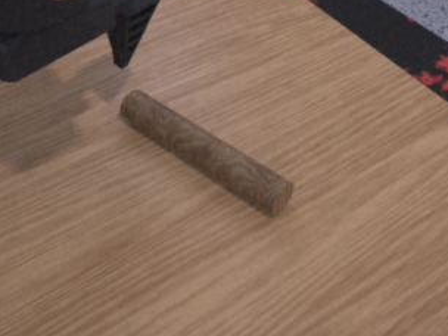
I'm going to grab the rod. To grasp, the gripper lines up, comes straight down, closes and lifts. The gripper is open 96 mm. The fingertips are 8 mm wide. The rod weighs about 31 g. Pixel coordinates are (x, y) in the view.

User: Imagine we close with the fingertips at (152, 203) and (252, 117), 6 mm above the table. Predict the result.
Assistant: It's held firmly, and lifts cleanly.
